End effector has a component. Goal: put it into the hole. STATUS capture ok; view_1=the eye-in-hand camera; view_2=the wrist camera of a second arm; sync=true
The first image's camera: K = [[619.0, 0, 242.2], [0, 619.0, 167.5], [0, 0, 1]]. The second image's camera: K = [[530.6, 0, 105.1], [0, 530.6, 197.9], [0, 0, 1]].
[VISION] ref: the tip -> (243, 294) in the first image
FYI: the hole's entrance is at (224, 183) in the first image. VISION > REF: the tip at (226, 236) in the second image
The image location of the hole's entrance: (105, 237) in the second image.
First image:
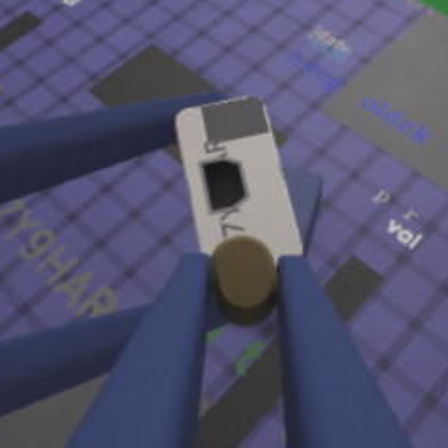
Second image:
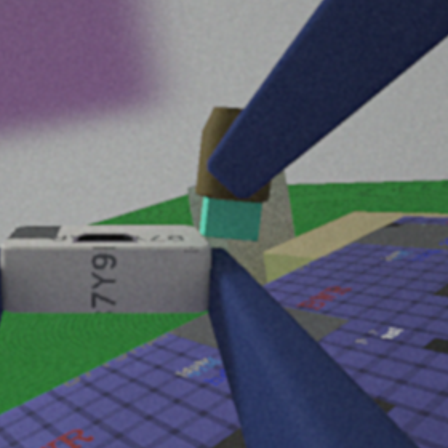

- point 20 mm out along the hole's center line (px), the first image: (219, 151)
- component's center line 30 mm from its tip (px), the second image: (241, 114)
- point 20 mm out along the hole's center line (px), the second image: (105, 158)
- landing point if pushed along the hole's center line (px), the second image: (226, 238)
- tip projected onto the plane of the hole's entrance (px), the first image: (243, 294)
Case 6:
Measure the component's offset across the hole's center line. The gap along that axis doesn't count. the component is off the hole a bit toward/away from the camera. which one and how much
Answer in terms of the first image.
toward, 30.3 mm
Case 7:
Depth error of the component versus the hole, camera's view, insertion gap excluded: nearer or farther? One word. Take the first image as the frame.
nearer
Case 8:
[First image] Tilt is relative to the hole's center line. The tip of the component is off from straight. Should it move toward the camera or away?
toward
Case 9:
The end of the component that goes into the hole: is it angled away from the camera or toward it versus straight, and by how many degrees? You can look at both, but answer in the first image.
Away from the camera, 5°
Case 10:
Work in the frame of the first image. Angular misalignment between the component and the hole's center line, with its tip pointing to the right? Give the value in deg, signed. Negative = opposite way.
-1
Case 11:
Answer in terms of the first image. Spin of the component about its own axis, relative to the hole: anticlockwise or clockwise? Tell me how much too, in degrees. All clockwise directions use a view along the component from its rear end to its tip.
0°
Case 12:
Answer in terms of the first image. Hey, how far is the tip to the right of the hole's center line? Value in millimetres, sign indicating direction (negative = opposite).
+0.1
